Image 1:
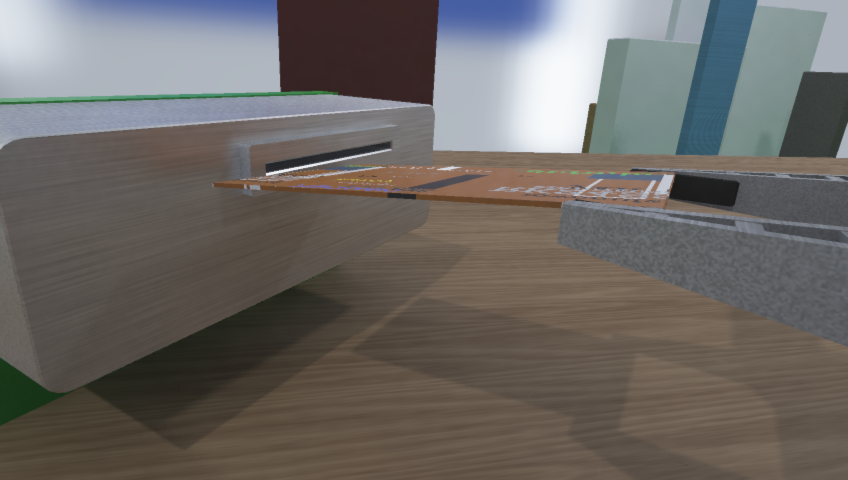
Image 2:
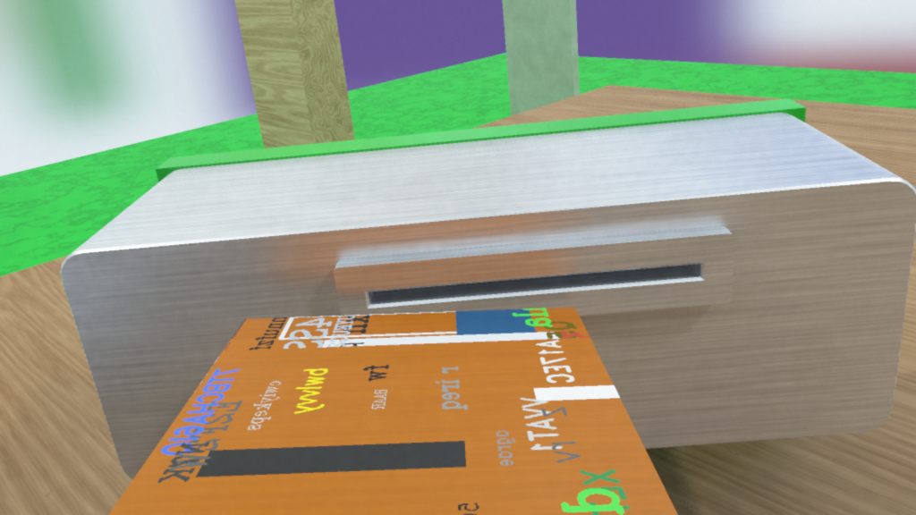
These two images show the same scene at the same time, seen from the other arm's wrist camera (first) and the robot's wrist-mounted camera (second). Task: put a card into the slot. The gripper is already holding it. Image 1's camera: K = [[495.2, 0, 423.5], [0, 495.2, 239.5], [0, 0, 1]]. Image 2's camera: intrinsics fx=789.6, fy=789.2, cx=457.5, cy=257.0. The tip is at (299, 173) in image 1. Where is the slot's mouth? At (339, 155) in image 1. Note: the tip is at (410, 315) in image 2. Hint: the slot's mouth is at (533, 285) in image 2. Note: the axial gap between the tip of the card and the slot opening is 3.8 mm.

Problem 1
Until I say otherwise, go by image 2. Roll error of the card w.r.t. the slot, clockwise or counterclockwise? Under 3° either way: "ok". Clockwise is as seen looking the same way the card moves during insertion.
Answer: Clockwise
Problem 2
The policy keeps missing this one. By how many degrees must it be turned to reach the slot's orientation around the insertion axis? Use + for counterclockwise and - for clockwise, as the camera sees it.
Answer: 4°
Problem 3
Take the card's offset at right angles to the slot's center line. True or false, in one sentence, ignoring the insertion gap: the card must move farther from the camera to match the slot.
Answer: False, it must not move farther from the camera.
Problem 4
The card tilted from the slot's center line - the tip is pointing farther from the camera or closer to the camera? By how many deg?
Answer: Farther, 7°
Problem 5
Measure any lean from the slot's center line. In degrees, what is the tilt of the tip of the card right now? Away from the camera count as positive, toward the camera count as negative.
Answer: +7°
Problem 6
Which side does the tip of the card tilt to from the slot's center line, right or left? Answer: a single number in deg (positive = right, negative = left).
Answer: -2
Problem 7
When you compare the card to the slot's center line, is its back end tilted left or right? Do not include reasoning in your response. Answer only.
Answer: Right
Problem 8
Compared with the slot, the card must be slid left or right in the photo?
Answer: Right
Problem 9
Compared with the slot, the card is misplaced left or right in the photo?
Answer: Left
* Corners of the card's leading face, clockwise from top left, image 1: (217, 182), (357, 164), (357, 167), (217, 186)
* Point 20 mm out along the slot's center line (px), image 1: (396, 165)
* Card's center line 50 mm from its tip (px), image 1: (481, 180)
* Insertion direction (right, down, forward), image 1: [-0.86, -0.21, 0.46]
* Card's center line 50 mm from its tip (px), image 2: (392, 479)
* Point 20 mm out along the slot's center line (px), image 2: (543, 343)
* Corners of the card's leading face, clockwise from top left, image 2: (254, 318), (566, 306), (566, 312), (254, 323)
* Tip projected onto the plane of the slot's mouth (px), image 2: (412, 304)
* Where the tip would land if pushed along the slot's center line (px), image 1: (288, 171)
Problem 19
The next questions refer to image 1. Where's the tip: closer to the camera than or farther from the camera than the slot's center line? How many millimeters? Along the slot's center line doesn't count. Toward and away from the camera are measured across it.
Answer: Closer, 19.4 mm
